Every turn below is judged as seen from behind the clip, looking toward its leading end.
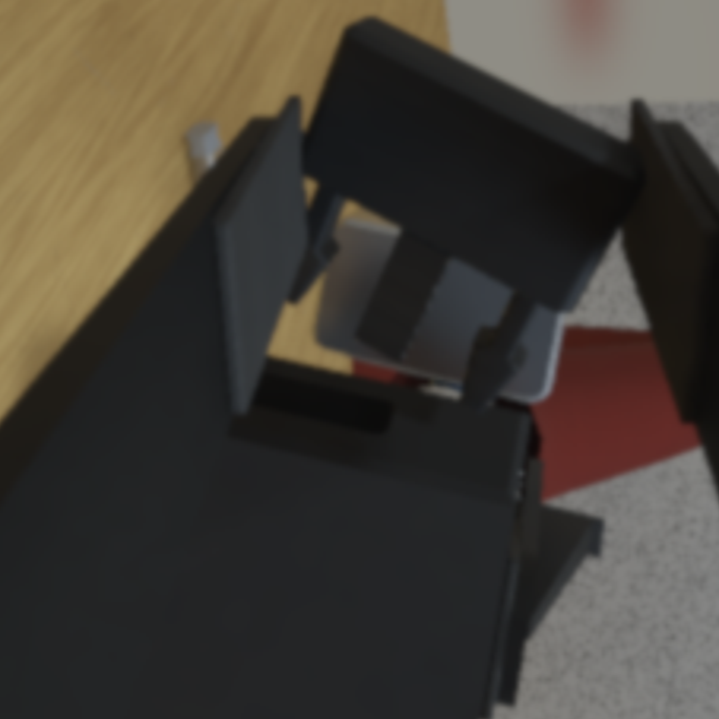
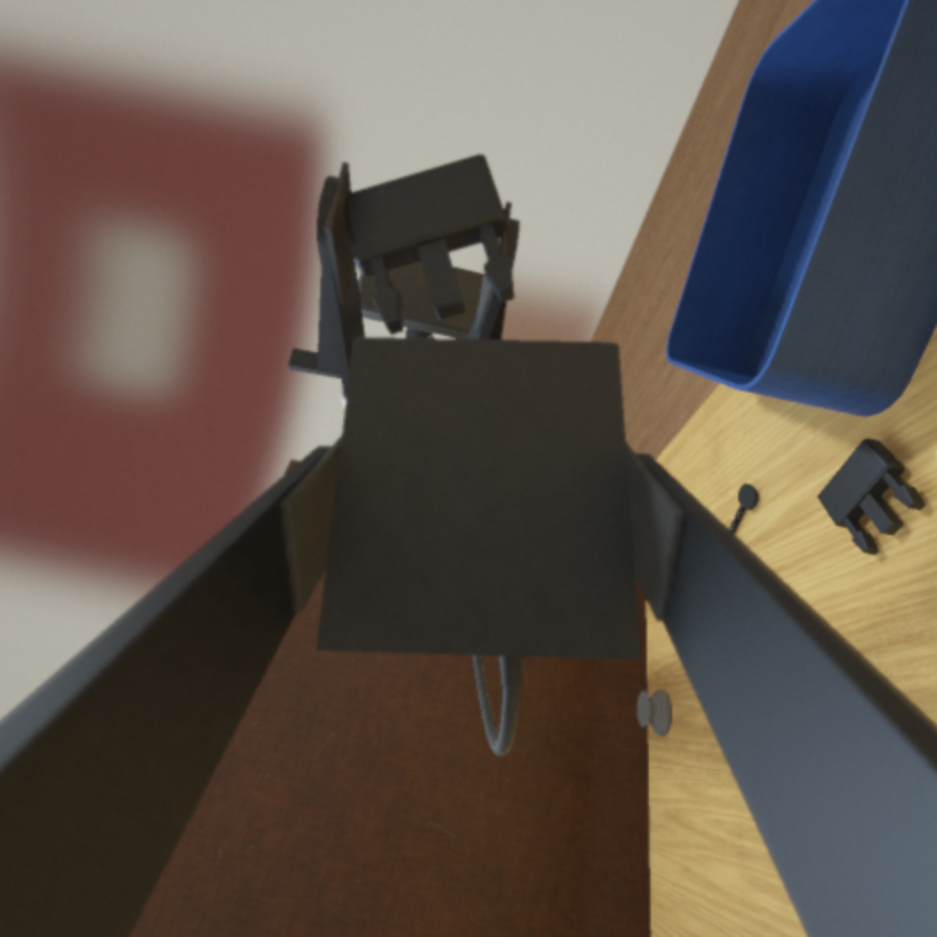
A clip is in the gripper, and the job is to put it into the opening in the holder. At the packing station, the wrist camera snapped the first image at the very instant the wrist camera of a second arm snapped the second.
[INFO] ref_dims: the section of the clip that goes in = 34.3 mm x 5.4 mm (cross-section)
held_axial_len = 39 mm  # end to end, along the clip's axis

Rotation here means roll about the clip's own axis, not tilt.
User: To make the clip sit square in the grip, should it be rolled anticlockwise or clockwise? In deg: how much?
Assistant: Anticlockwise, 17°
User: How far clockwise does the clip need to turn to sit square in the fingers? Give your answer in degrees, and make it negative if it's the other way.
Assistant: -17
